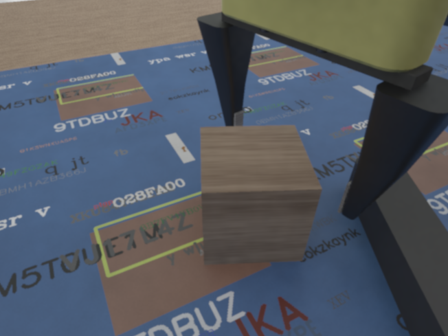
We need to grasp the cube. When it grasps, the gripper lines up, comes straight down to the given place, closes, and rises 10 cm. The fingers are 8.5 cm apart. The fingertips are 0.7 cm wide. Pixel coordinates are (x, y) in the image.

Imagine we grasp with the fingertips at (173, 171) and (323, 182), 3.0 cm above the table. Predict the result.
It's held firmly, and lifts cleanly.
